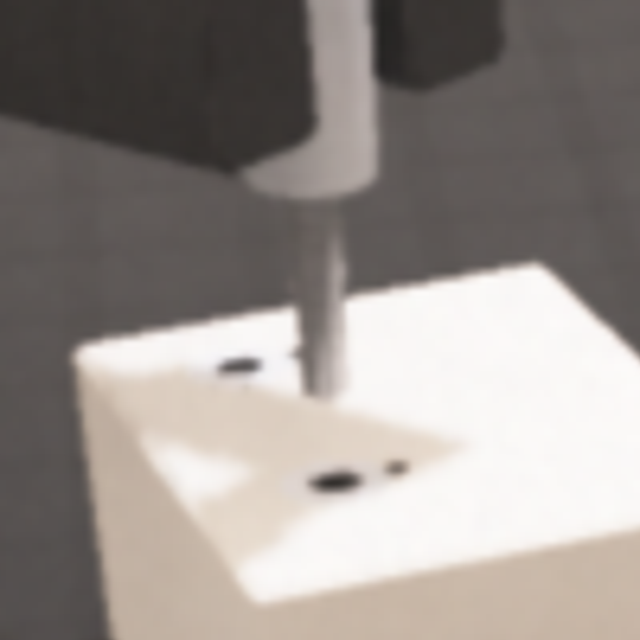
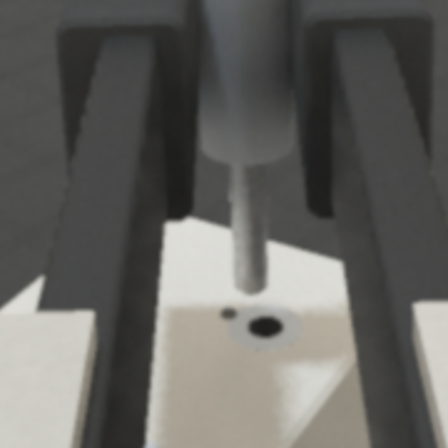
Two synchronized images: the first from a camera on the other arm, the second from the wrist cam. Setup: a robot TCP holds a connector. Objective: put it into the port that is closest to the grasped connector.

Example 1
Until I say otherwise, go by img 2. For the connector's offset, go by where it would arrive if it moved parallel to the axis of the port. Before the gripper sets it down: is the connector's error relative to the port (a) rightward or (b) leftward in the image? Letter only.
b

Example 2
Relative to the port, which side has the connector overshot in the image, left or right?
Left

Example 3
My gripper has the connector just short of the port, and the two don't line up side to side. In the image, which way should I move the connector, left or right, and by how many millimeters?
Right, 2 mm

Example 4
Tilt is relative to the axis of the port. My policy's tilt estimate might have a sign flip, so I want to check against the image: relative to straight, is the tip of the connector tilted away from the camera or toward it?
The tip is tilted toward the camera.

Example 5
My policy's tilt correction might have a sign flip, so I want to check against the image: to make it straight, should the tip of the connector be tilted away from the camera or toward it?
The tip should be tilted away from the camera.

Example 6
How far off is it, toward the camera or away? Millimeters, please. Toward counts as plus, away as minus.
+2 mm

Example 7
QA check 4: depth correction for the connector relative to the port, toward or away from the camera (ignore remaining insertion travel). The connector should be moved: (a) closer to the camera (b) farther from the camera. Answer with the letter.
b
